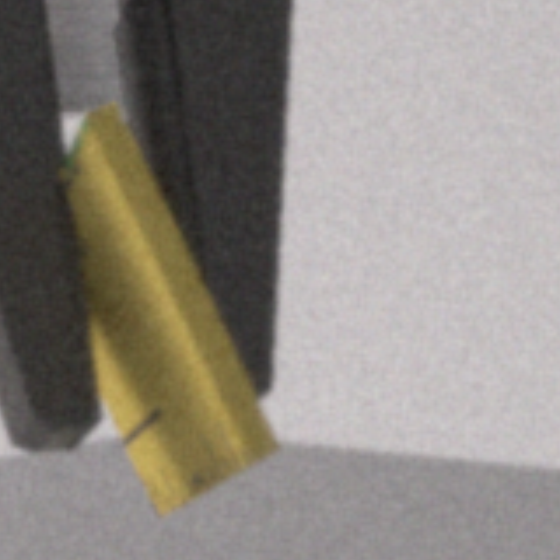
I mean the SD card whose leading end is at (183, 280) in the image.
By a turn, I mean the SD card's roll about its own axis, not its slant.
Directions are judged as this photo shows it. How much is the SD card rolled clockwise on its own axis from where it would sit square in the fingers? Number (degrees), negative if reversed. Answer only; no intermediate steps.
-18

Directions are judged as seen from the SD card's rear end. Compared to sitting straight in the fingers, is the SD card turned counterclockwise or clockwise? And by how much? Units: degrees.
18° clockwise
